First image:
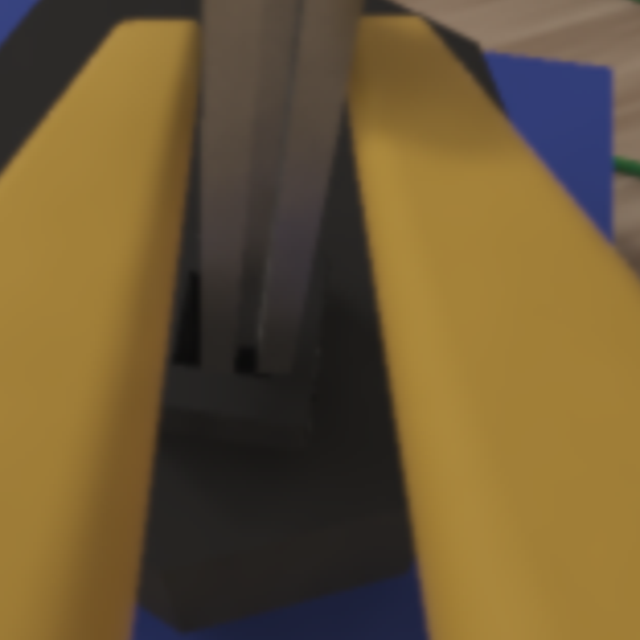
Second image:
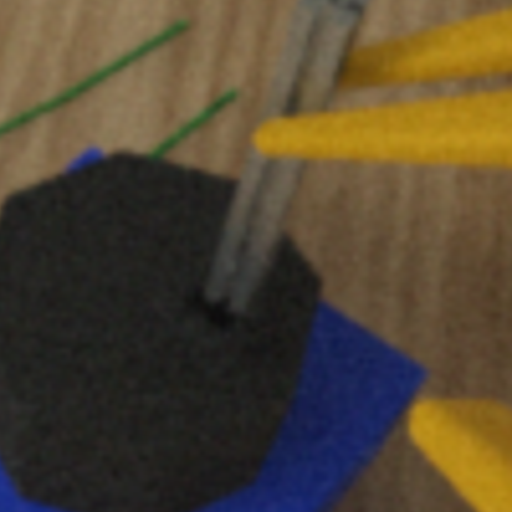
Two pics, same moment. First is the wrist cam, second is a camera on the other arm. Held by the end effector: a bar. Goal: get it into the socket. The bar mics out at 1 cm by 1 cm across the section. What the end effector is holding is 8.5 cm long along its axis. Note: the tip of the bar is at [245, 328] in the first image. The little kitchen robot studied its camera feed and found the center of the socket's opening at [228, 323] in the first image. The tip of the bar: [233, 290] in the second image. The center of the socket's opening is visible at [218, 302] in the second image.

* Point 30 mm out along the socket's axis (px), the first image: [221, 216]
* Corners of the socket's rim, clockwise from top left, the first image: [188, 271], [283, 284], [269, 378], [171, 364]
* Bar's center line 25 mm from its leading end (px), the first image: [253, 240]
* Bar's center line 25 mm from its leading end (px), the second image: [257, 222]
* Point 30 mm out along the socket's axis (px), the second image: [242, 224]
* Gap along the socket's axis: 3.9 mm
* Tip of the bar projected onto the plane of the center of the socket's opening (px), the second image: [230, 300]
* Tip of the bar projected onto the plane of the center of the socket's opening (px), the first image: [245, 339]
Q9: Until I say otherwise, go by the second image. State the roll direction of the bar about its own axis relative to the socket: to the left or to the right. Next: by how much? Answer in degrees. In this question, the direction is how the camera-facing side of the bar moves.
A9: 9° right
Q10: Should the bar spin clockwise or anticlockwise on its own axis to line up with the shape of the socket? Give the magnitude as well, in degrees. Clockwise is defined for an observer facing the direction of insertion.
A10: 9° clockwise
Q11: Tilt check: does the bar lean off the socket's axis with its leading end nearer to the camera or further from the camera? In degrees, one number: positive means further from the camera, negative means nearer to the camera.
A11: -2
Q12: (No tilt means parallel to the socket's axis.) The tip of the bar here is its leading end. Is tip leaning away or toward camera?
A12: toward
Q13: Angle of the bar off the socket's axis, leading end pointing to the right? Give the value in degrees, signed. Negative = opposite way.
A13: -1
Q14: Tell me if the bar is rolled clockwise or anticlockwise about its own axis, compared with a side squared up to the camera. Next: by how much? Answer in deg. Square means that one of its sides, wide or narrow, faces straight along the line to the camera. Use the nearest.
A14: Unclear from this view: probably between 18° clockwise and 16° anticlockwise. I'd look again from closer, or from another side.
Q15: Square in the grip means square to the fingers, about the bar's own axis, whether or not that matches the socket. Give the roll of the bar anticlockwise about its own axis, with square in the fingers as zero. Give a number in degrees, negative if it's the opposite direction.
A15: 0
